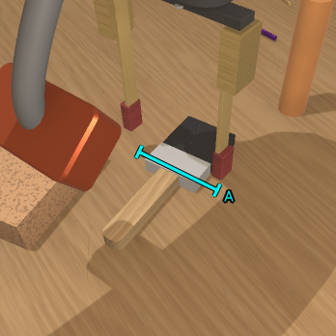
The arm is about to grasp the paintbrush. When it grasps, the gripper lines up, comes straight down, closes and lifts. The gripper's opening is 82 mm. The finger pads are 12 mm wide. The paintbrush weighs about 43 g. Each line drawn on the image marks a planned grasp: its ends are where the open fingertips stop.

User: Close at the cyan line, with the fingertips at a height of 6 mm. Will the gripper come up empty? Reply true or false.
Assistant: false
